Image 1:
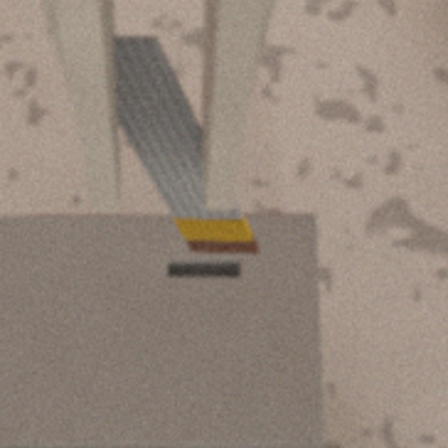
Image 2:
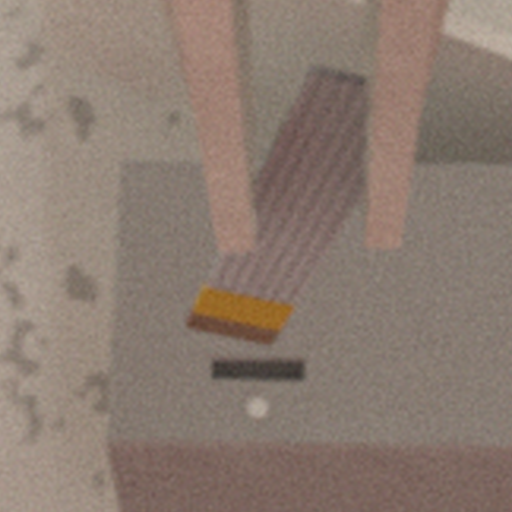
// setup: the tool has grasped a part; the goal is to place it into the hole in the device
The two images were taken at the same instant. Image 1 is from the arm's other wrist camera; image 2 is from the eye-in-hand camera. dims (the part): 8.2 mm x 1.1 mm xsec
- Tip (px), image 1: [225, 249]
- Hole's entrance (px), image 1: [203, 268]
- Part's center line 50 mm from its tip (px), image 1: [114, 41]
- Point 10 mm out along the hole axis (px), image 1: [202, 237]
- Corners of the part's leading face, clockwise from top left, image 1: [193, 244], [259, 246], [258, 254], [192, 252]
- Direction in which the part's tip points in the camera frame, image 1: [0.25, 0.41, 0.88]
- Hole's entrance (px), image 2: [258, 369]
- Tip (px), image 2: [229, 332]
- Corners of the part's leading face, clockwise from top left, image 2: [187, 317], [272, 335], [271, 346], [185, 328]
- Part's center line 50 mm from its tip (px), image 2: [365, 84]
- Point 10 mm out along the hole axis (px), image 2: [258, 331]
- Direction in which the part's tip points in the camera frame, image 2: [-0.22, 0.40, 0.89]
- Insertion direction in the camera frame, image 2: [-0.02, 0.42, 0.91]
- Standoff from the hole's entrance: 7.9 mm
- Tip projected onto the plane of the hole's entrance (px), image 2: [230, 361]
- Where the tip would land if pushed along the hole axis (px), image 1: [225, 273]
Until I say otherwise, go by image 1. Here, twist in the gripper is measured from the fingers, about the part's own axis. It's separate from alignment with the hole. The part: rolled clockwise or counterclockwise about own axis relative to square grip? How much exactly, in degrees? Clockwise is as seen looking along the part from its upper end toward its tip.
Clockwise, 8 degrees
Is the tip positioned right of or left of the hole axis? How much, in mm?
Right, 2.7 mm
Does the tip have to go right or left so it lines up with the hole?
Left
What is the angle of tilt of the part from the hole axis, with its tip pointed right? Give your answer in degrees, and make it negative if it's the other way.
12
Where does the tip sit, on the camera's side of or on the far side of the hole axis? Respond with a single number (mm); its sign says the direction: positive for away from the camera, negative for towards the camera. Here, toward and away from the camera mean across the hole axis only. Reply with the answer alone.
-0.7
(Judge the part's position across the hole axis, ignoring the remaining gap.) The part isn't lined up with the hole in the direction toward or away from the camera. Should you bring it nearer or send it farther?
Farther
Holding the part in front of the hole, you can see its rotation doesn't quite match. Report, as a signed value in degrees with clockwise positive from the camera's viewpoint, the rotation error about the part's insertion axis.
+7 degrees
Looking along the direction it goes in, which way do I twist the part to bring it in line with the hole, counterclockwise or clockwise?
Twist it 7° counterclockwise.
